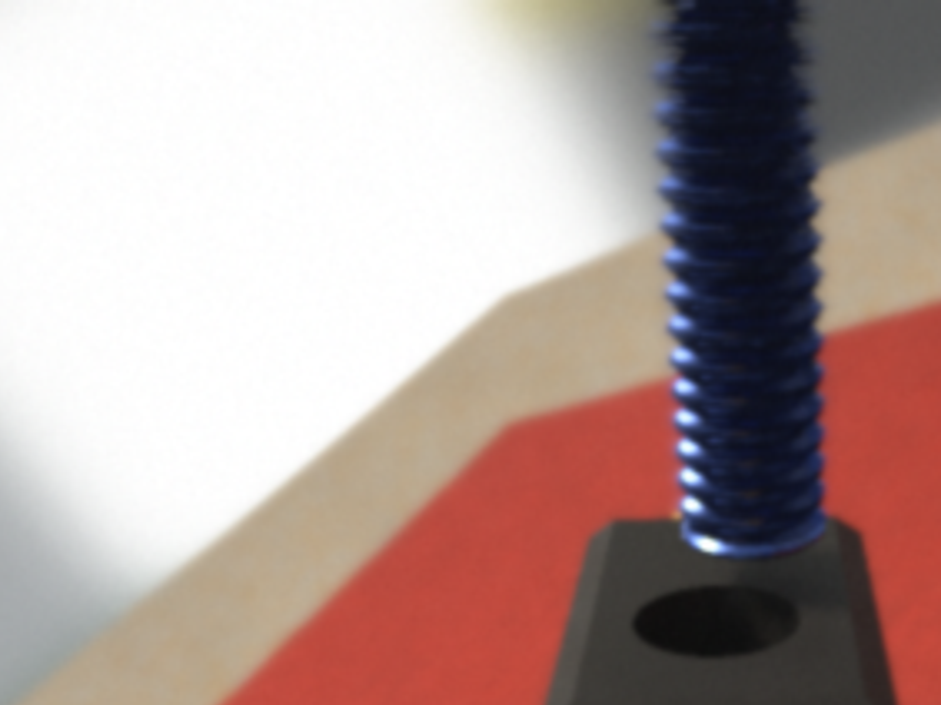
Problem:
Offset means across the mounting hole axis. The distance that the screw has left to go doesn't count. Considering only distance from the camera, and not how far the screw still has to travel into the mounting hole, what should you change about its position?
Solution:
Move it closer to the camera
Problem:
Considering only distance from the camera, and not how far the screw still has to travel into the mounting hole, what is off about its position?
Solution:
It is too far from the camera
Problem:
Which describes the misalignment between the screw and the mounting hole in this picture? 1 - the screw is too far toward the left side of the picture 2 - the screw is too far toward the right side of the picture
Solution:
2
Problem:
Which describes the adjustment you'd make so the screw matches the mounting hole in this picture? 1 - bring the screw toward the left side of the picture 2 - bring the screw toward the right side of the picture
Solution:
1
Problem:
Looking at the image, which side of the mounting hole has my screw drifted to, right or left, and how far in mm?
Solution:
Right, 3 mm
